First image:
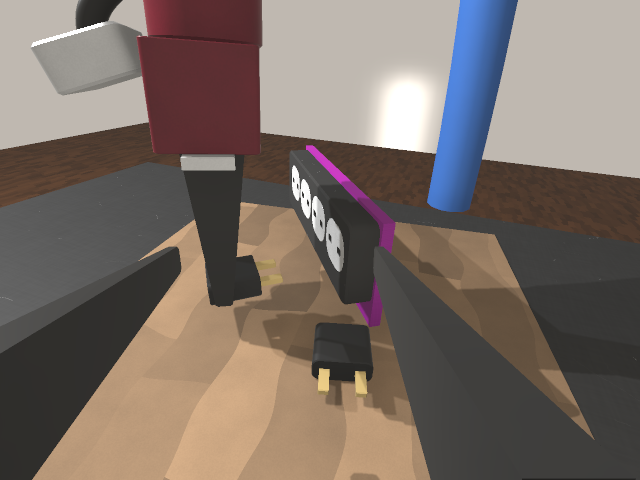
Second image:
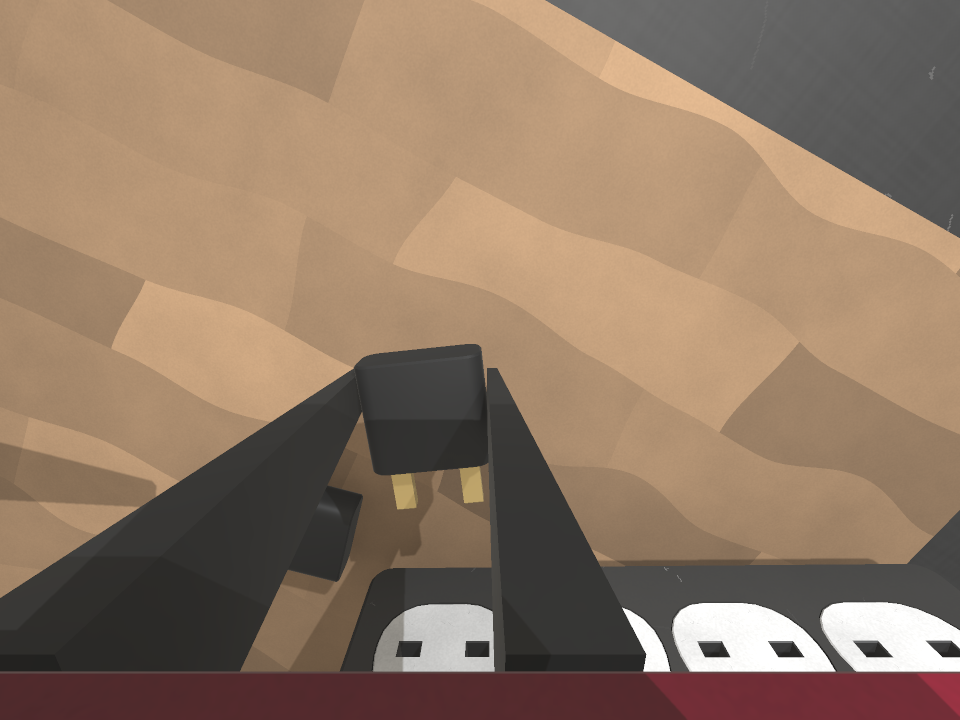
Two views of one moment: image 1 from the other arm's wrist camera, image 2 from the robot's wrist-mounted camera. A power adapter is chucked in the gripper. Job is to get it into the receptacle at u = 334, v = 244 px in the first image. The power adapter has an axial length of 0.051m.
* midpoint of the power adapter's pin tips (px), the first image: [278, 270]
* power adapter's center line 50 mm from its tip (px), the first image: [208, 282]
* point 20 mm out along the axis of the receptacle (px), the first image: [308, 247]
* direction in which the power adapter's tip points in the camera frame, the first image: [0.94, -0.16, 0.29]
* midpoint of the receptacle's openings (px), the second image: [443, 649]
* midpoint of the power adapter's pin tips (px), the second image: [441, 503]
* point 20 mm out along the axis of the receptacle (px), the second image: [439, 599]
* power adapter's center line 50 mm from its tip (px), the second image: [419, 357]
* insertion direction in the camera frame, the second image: [0.04, 0.95, 0.30]
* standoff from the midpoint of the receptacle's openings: 42.4 mm
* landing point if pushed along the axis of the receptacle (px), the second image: [448, 603]
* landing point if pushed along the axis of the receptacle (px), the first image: [332, 264]

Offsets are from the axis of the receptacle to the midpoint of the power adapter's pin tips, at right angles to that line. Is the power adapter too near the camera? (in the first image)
No

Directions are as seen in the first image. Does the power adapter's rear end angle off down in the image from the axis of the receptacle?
yes

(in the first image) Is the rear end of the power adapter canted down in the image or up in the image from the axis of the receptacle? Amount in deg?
down, 4°

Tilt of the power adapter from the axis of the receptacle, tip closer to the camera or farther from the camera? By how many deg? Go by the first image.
farther, 2°

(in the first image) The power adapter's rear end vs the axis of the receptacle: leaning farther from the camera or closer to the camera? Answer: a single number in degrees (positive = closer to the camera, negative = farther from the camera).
2

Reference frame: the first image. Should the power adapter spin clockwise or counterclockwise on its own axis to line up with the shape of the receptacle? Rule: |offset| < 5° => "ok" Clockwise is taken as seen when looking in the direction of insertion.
ok

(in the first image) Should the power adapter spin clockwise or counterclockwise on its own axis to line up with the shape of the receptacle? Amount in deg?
clockwise, 2°

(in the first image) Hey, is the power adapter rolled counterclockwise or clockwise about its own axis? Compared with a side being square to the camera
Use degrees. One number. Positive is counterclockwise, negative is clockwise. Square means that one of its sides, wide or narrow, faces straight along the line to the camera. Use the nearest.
-32

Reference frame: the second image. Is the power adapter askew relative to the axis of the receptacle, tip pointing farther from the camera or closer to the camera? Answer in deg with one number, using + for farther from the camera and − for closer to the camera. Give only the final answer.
-3

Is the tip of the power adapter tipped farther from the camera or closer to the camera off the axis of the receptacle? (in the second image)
closer
